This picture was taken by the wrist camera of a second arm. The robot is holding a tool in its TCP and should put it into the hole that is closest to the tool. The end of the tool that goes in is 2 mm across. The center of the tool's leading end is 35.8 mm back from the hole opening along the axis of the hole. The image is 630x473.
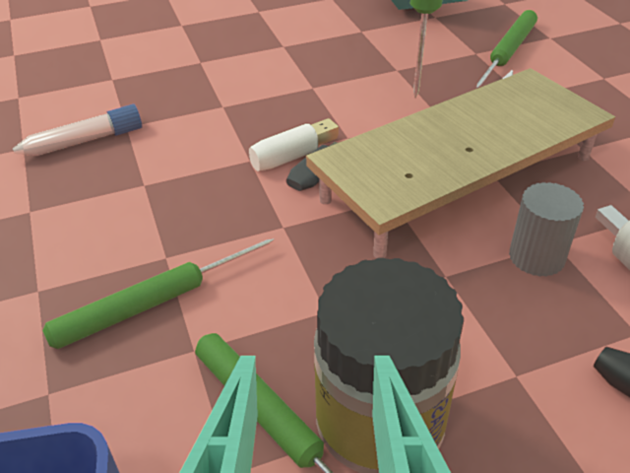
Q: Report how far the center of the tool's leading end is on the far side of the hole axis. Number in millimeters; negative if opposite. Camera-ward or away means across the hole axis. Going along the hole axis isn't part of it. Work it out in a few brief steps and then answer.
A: Tip at [415, 98], hole at [408, 175]
Gap along the axis ≈ 35.8 mm
Pushed straight in, it lands at [407, 179]
Its miss has a component of 3.9 px toward the camera
Scale that way ≈ 1.61 px/mm
Offset = 3.9 / 1.61 = 2.4 mm
So: -2.4
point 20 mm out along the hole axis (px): [413, 132]
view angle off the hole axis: 52 degrees
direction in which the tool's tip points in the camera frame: [0.00, 0.74, 0.67]
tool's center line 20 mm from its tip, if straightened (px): [420, 45]
